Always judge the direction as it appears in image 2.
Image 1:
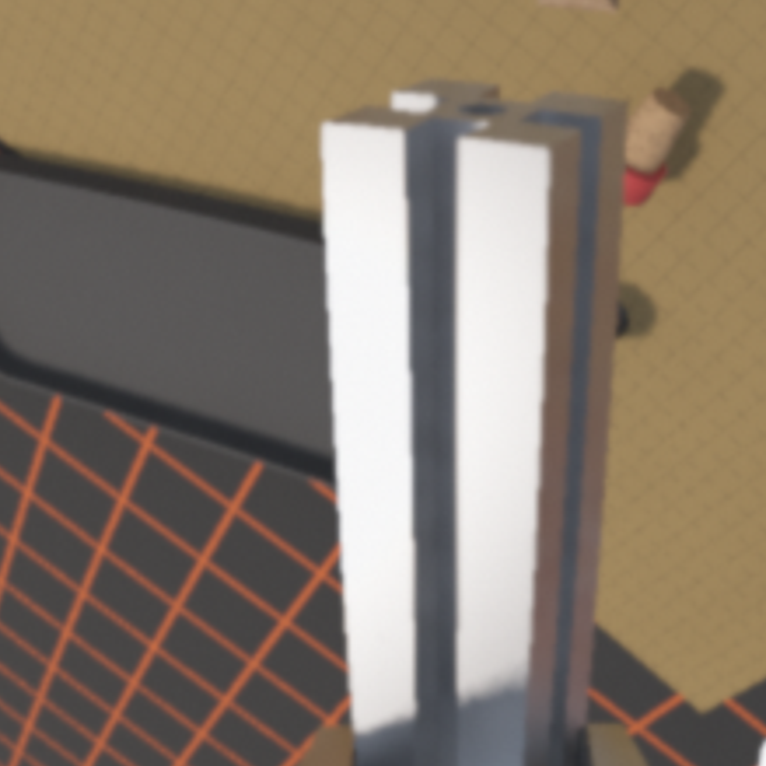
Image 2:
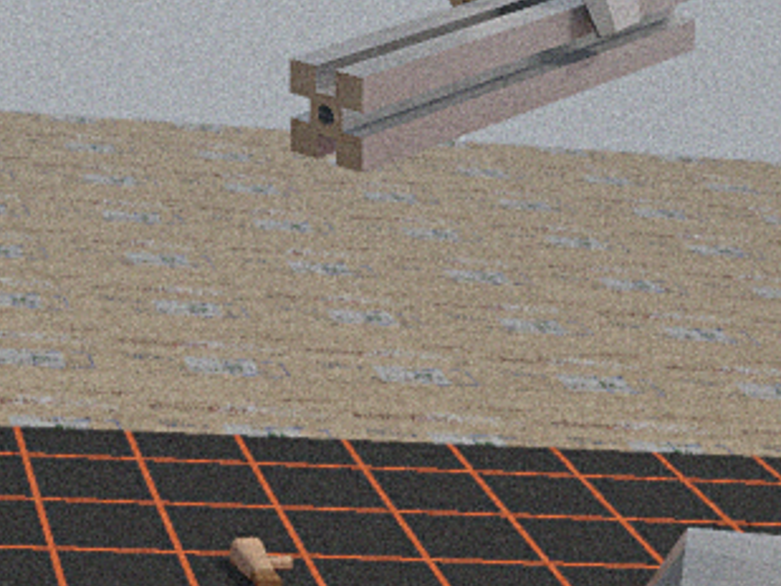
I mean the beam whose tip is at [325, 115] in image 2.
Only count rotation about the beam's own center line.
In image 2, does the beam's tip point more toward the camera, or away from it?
toward
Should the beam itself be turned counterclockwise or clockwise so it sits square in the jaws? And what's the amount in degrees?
counterclockwise, 25.1 deg
